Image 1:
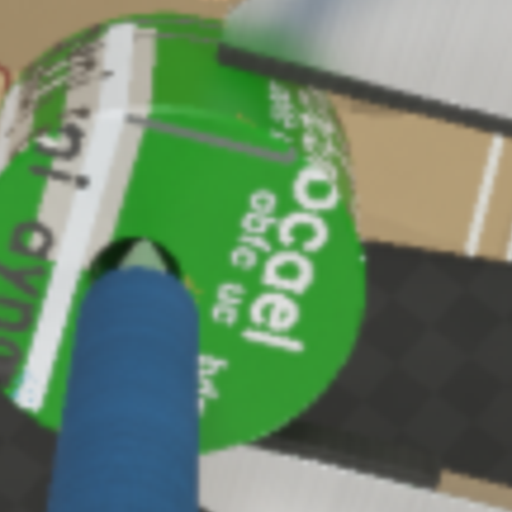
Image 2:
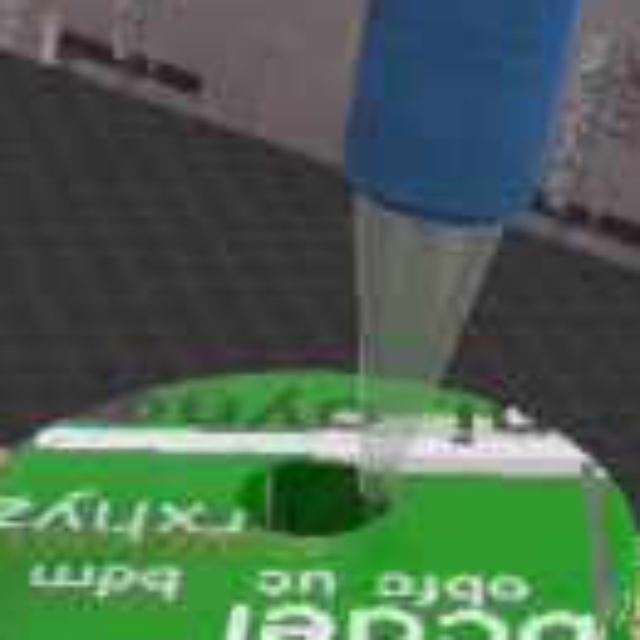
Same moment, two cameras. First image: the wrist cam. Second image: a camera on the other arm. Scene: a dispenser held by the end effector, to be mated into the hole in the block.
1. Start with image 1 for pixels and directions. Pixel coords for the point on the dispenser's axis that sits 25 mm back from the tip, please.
(136, 343)
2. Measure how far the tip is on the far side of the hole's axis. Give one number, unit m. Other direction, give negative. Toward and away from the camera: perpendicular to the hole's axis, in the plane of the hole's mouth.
-0.004
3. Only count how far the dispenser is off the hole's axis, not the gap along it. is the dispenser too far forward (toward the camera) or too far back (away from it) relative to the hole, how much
too far forward, 4 mm
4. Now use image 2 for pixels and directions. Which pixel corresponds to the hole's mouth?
(313, 496)
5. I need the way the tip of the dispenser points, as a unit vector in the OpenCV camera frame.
[-0.16, 0.87, 0.46]
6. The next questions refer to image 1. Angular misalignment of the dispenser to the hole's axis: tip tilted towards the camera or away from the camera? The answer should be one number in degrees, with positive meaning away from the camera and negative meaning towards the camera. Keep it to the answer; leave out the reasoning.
10
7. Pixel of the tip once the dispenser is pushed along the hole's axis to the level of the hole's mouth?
(144, 246)
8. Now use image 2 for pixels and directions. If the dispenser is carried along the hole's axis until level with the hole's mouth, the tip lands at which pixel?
(374, 498)
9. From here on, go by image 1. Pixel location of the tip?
(144, 248)
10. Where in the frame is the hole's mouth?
(134, 278)
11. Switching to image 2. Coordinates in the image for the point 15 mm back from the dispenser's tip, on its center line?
(419, 267)
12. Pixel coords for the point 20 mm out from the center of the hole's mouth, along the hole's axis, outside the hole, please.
(308, 188)
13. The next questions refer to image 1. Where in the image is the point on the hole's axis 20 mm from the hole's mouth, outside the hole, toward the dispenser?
(126, 387)
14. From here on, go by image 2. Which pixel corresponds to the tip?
(374, 494)
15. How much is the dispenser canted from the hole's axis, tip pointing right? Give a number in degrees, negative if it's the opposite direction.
-10
